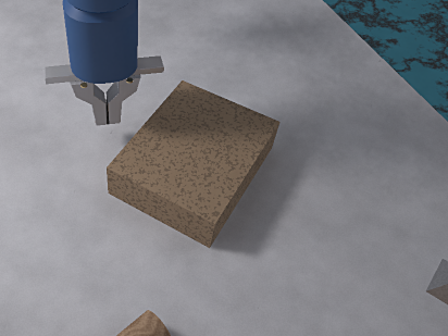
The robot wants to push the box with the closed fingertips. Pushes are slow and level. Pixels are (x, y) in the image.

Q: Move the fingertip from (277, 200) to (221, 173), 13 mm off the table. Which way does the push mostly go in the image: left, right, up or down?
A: left

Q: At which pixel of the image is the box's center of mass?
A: (194, 157)

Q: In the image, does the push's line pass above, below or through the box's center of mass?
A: Through it

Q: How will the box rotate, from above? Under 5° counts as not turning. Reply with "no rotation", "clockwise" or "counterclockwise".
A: no rotation
